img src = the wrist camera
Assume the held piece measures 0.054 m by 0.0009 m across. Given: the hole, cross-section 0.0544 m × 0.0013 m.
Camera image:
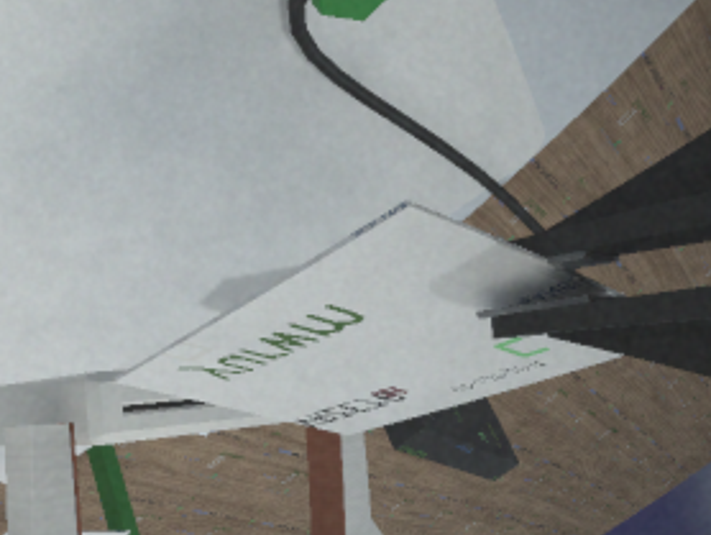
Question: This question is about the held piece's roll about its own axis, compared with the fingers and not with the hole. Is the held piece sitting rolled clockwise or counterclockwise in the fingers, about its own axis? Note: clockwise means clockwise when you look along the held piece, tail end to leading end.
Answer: Clockwise

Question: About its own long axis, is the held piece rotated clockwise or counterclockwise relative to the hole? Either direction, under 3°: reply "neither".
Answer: Clockwise

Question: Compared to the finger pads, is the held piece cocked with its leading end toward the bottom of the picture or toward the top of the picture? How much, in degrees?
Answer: 9° down

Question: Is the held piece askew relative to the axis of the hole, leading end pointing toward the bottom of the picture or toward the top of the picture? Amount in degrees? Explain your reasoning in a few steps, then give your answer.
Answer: Leading end at (238, 408)
50 mm back along its center line: (397, 346)
If it were straight, that would be at (446, 395)
The difference has a component of 51.0 px toward the top of the picture
At about 6.72 px/mm, that's 51.0 / 6.72 = 7.6 mm
Its tail end leans asin(7.6 / 50) = 9° that way, so its leading end points toward the bottom of the picture
So: 9° down

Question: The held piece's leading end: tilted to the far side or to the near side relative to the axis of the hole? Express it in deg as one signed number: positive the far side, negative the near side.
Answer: 12

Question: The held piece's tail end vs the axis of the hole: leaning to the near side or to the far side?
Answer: Near side

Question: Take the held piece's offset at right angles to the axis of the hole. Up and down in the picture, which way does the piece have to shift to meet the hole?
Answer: Up

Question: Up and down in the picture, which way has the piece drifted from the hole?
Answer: Down

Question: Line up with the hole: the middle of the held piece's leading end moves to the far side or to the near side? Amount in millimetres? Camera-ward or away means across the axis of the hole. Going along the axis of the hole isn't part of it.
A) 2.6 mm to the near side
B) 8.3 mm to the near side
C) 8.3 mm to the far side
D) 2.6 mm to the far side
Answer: C

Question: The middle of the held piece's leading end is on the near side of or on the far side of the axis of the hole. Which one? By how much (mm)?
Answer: 8.3 mm to the near side

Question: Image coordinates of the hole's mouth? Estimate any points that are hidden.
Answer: (227, 398)

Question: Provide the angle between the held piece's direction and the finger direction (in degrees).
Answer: 14

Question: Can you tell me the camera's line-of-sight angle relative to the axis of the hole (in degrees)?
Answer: 42

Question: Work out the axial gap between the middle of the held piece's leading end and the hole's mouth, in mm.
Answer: 12.6

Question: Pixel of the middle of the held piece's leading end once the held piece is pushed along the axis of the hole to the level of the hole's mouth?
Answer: (198, 410)

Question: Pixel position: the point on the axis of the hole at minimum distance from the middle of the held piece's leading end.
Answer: (267, 395)
